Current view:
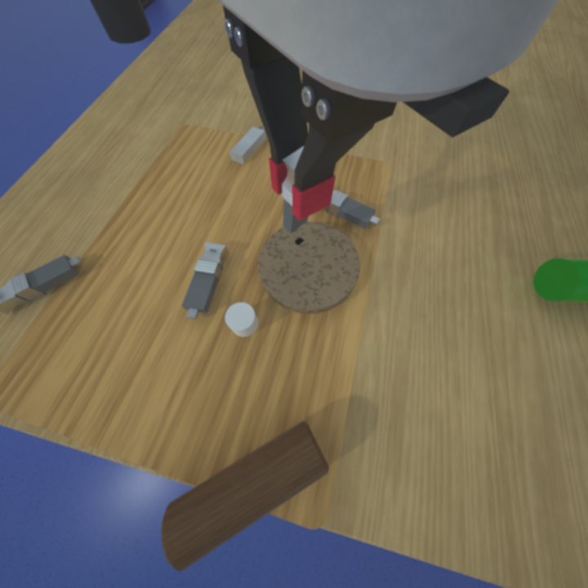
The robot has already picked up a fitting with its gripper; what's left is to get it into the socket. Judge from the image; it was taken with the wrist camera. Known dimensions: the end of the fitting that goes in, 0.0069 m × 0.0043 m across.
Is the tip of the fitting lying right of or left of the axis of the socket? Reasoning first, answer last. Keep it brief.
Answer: Tip at x=294, y=228, socket at x=299, y=241
Gap along the axis ≈ 19.8 mm
Pushed straight in, it lands at x=294, y=244
Its miss has a component of 4.6 px left
Scale that way ≈ 1.21 px/mm
Offset = 4.6 / 1.21 = 3.8 mm
=> left
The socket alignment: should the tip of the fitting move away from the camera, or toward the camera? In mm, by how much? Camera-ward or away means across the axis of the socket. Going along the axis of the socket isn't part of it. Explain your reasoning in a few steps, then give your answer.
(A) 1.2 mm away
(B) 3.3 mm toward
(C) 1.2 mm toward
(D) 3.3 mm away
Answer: Tip at x=294, y=228, socket at x=299, y=241
Gap along the axis ≈ 19.8 mm
Pushed straight in, it lands at x=294, y=244
Its miss has a component of 3.3 px toward the camera
Scale that way ≈ 1.0 px/mm
Offset = 3.3 / 1.0 = 3.3 mm
=> D
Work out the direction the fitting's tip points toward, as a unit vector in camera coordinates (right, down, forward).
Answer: [-0.08, 0.31, 0.95]
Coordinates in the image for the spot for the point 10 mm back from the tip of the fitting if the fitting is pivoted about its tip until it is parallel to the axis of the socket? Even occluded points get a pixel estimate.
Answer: x=294, y=219
